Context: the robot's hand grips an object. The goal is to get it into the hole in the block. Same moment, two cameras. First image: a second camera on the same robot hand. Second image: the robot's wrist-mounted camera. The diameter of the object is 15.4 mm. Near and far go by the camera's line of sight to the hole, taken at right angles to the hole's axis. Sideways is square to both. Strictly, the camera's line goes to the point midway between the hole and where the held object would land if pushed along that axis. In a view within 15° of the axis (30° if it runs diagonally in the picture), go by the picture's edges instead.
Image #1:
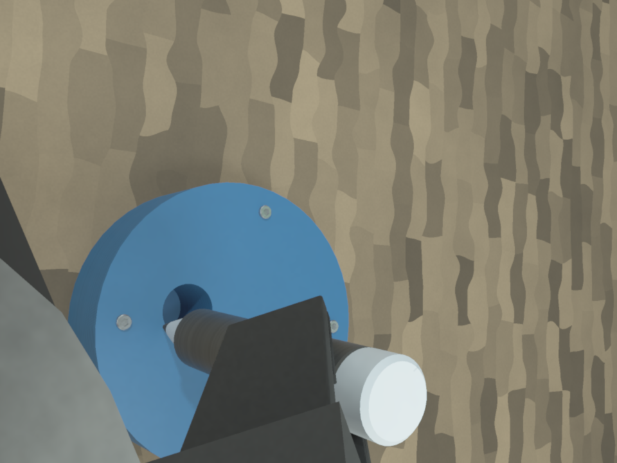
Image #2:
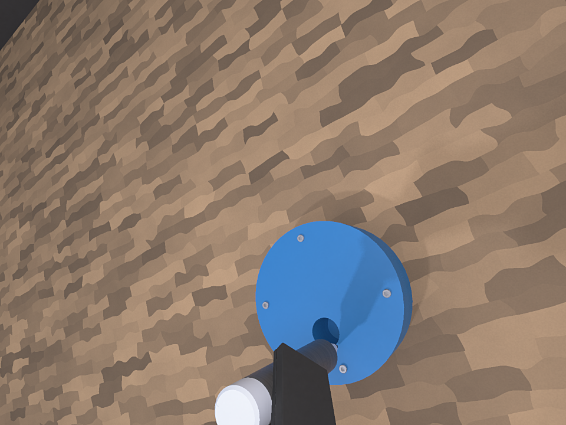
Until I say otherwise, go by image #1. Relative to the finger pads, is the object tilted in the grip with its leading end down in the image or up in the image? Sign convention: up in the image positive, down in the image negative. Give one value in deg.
4
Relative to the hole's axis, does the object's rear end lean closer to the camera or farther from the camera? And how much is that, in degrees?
Farther, 1°
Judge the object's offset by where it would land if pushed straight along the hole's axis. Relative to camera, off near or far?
Near
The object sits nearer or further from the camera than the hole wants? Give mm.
Nearer, 7.4 mm.
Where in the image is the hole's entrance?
(188, 311)
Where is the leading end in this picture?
(165, 326)
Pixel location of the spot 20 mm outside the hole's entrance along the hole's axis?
(219, 314)
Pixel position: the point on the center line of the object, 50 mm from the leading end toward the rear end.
(254, 355)
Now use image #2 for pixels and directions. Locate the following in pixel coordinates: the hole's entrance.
(325, 332)
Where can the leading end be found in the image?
(336, 346)
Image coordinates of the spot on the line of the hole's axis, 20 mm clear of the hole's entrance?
(310, 340)
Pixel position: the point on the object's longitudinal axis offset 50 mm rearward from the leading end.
(299, 371)
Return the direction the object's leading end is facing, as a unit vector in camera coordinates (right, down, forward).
[0.44, 0.15, 0.88]
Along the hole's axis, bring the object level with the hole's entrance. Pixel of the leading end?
(337, 345)
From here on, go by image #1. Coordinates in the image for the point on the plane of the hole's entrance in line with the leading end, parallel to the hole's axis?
(162, 326)
